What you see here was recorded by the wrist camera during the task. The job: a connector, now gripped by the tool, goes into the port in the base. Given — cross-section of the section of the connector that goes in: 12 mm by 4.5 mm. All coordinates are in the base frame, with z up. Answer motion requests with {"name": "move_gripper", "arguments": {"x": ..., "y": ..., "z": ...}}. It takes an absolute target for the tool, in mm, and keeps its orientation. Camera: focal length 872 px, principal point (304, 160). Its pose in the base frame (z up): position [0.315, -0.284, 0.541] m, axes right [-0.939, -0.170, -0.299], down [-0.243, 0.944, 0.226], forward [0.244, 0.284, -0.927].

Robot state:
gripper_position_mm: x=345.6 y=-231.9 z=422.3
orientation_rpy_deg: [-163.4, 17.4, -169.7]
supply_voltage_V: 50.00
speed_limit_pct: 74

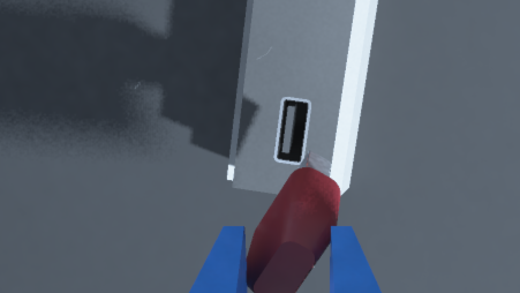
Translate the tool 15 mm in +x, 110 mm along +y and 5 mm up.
{"name": "move_gripper", "arguments": {"x": 360.6, "y": -121.9, "z": 427.3}}
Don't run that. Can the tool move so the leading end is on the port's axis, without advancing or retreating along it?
{"name": "move_gripper", "arguments": {"x": 349.8, "y": -235.2, "z": 423.3}}
